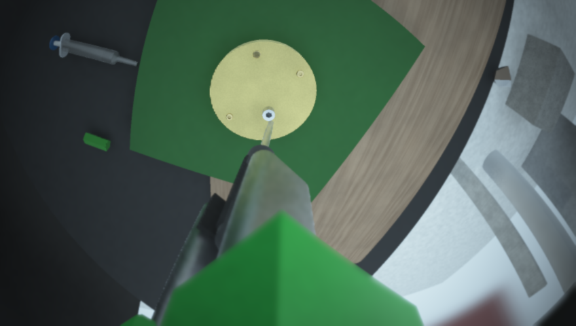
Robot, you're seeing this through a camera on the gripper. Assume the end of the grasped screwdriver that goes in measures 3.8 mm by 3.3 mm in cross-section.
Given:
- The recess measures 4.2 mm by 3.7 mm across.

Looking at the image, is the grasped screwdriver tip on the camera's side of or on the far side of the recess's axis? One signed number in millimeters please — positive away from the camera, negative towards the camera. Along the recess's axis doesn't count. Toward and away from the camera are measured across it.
+0.5

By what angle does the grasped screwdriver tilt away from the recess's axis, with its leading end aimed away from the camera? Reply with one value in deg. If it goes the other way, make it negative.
+13

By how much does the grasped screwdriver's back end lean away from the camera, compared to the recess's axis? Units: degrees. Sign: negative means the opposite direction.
-13

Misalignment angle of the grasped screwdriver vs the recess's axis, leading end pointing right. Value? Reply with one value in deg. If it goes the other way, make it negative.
+5

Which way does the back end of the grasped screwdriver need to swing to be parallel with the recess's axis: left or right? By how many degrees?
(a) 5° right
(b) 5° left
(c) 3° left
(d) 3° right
a

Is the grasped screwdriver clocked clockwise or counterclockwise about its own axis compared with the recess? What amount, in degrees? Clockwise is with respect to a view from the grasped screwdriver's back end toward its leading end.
Hard to tell from this view: probably between 58° clockwise and 13° clockwise. A closer look or another angle would help.

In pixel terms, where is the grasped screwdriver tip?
[270, 122]

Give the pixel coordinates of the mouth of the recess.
[268, 115]

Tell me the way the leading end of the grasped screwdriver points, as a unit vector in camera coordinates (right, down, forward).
[0.00, -0.43, 0.90]

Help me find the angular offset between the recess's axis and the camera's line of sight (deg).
26

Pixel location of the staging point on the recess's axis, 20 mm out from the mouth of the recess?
[269, 130]

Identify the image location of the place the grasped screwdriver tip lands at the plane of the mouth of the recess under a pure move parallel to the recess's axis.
[270, 115]

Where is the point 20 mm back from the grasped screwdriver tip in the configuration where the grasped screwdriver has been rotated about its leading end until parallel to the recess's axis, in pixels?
[272, 140]
